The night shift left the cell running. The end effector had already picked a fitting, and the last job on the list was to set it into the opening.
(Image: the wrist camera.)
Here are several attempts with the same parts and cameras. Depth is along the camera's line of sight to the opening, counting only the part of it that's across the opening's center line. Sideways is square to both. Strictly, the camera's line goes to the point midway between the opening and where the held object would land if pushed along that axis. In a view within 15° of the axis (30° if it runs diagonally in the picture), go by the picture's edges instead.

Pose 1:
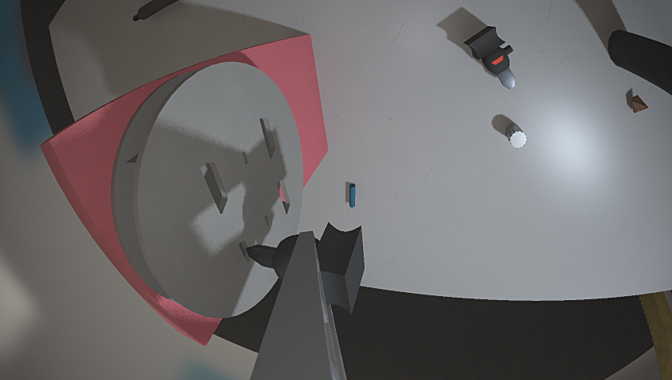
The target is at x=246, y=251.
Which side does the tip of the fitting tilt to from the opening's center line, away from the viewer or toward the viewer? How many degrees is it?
0.0°
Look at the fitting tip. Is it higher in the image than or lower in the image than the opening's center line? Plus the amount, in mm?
0.0 mm
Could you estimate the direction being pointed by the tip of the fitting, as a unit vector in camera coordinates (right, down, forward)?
[-0.95, -0.07, 0.30]
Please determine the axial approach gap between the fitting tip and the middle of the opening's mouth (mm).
1.5

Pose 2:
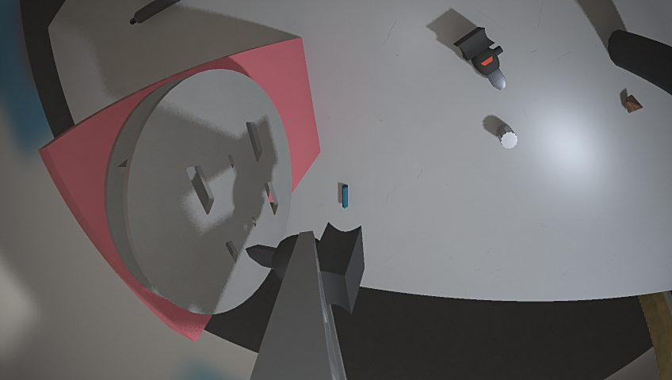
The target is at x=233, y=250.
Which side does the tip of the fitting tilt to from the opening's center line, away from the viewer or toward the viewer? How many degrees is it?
0.0°
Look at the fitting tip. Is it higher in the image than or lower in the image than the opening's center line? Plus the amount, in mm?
1.2 mm higher
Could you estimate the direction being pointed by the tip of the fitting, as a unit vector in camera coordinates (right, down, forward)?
[-0.95, -0.07, 0.30]
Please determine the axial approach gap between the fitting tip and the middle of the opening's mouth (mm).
11.5

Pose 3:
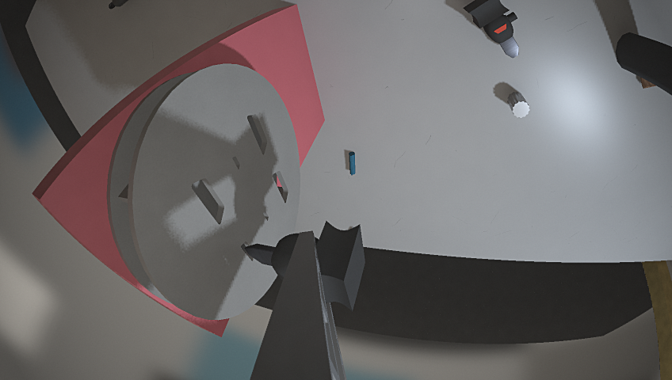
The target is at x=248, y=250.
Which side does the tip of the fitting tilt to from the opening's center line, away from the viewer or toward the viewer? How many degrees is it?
0.0°
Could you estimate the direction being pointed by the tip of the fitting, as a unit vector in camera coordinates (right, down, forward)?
[-0.95, -0.07, 0.30]
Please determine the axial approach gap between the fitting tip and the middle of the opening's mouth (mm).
3.3

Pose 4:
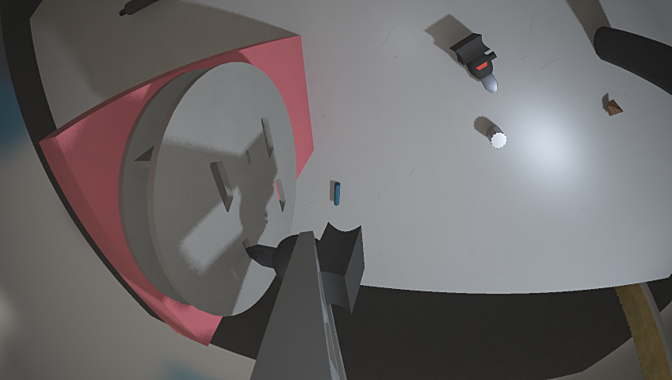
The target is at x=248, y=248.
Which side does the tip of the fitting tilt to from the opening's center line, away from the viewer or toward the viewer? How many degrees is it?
5.2° away
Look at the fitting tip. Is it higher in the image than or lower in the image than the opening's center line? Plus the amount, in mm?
1.5 mm lower
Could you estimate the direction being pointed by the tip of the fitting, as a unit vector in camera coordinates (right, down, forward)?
[-0.95, -0.07, 0.30]
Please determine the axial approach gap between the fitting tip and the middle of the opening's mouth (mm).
1.4

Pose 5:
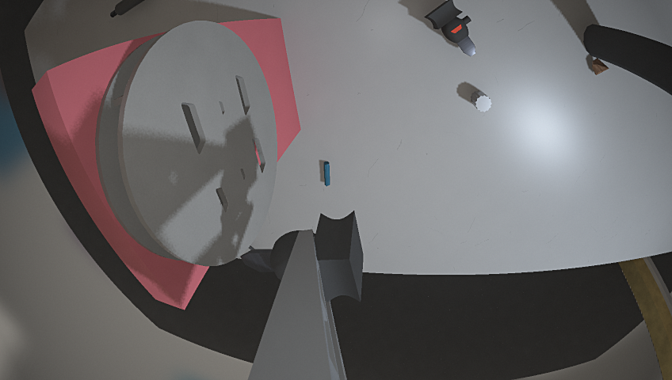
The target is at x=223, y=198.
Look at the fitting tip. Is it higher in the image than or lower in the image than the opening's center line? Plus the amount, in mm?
31.4 mm lower
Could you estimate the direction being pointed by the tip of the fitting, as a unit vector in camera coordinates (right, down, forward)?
[-0.97, 0.10, 0.21]
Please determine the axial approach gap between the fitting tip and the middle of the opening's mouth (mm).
14.5

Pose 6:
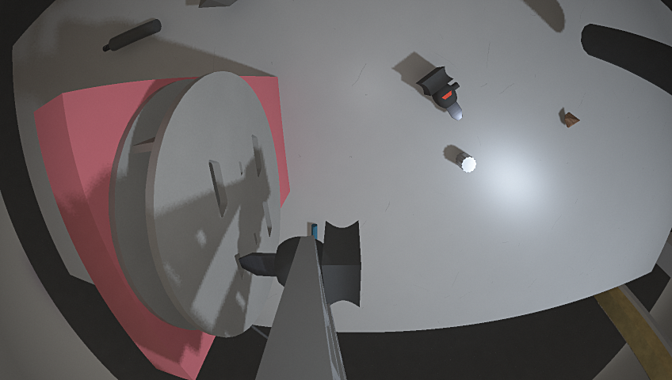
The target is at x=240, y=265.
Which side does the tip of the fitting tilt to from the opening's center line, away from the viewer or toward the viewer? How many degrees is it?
2.1° toward
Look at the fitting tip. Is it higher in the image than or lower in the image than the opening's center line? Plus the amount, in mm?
1.6 mm higher
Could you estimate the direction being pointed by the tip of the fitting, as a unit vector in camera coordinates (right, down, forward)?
[-1.00, 0.02, 0.05]
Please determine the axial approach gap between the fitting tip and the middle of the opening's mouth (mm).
0.2

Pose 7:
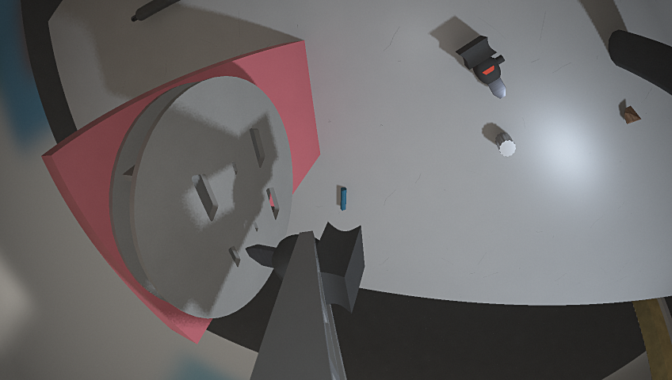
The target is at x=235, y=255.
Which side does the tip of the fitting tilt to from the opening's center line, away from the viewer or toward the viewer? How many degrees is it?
1.2° away
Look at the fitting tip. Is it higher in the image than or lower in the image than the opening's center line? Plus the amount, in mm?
4.2 mm higher
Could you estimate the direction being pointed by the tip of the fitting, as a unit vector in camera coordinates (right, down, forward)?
[-0.95, -0.07, 0.30]
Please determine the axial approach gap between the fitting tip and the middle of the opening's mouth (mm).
11.4

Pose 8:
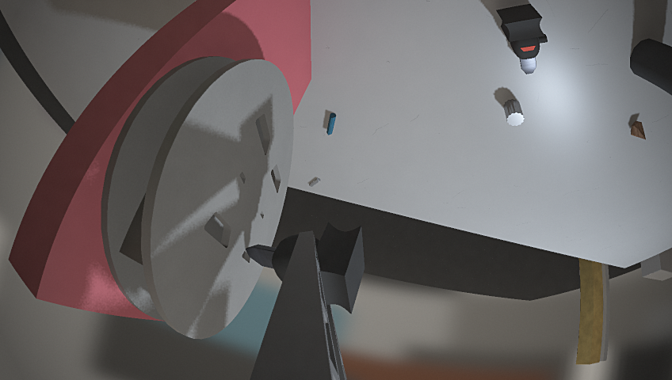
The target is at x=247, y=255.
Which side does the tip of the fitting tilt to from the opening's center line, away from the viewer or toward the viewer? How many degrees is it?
15.8° away
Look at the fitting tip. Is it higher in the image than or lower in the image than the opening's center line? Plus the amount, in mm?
2.2 mm higher
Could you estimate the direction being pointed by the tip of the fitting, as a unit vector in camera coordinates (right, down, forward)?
[-0.95, -0.07, 0.30]
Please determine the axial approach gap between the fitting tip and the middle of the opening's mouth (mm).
1.1
